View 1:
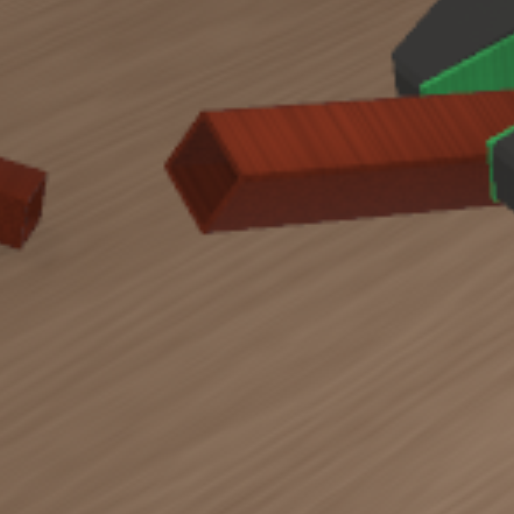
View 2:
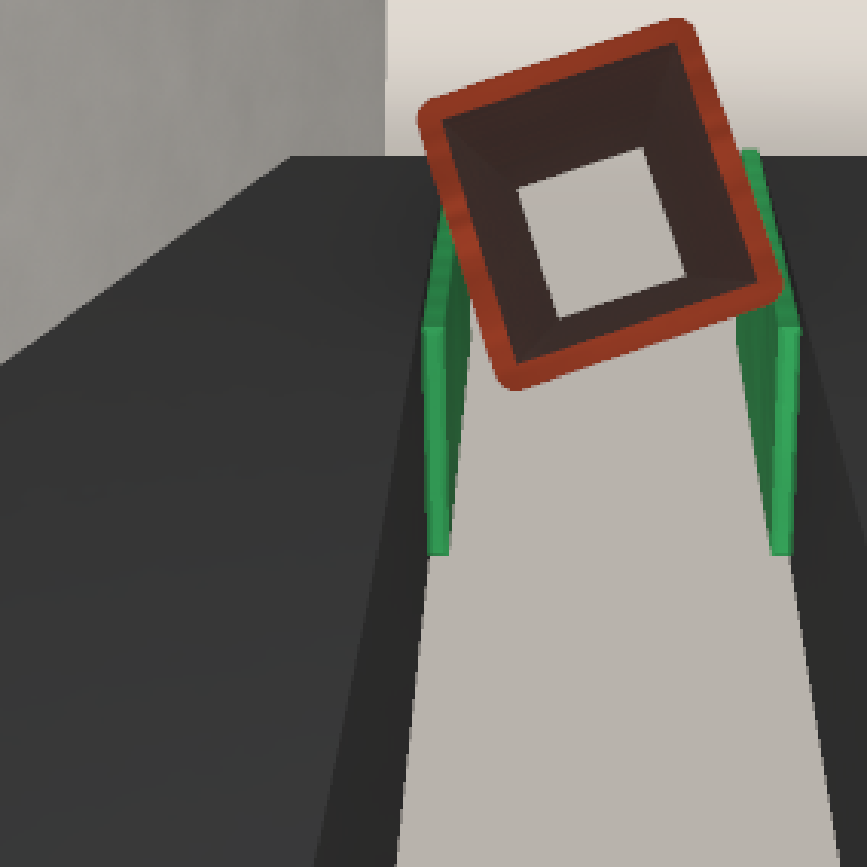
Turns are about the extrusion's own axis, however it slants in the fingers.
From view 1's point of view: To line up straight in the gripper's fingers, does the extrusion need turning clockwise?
no
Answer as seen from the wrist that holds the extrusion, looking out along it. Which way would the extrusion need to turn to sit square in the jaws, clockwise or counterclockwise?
clockwise
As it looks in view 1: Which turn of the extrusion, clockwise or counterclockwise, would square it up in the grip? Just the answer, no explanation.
counterclockwise
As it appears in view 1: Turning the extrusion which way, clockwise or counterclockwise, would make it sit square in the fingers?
counterclockwise
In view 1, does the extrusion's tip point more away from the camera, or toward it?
toward
